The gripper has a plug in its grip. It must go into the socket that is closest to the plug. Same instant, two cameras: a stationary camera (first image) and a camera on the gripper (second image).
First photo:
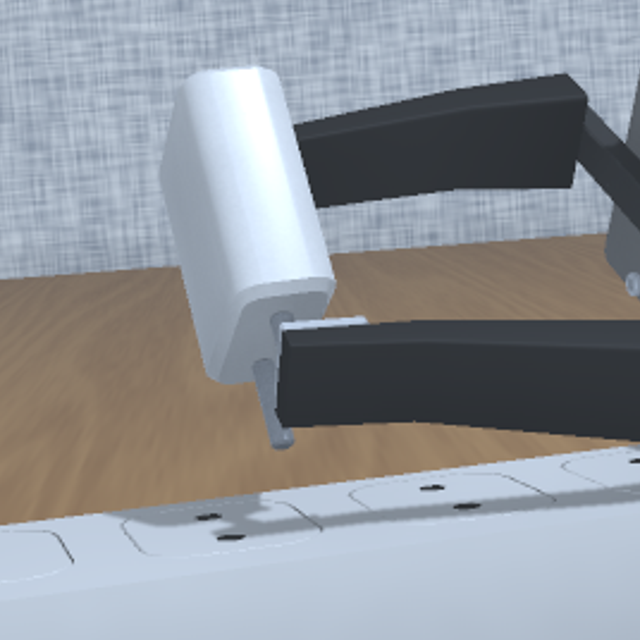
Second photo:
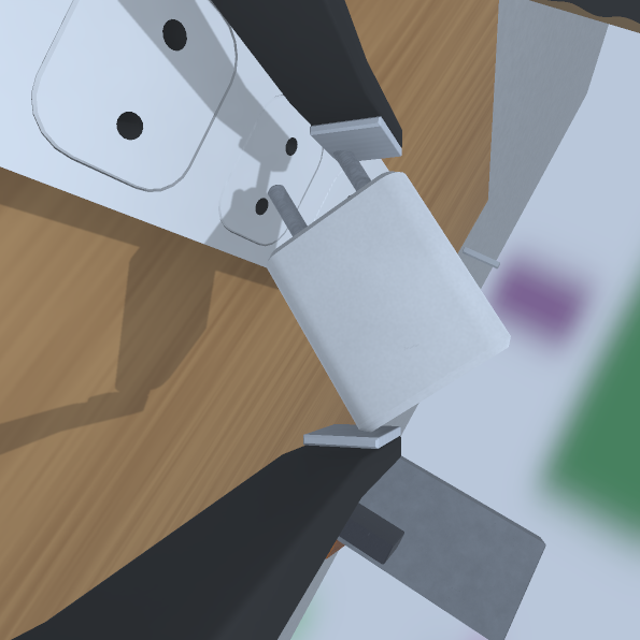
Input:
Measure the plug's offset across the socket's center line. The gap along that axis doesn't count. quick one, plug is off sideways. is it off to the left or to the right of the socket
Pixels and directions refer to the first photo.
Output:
to the right
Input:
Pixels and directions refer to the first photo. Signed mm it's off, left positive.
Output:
-14 mm
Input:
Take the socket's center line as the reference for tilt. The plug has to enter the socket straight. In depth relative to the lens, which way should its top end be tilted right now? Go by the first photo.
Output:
Toward the lens
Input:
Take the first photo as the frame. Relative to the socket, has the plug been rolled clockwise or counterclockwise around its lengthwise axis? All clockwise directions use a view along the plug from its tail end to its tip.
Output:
Counterclockwise
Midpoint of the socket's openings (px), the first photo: x=219, y=527
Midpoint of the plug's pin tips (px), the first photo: x=293, y=425
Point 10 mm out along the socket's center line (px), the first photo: x=214, y=471
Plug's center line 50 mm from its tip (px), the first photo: x=230, y=180
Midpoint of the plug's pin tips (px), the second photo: x=305, y=166
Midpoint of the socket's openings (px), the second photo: x=276, y=176
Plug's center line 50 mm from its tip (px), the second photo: x=411, y=340
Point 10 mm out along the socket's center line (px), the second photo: x=305, y=189
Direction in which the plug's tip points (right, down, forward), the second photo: [-0.52, -0.84, 0.14]
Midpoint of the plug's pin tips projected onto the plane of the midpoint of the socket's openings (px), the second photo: x=251, y=142
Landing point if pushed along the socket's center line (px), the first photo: x=301, y=520
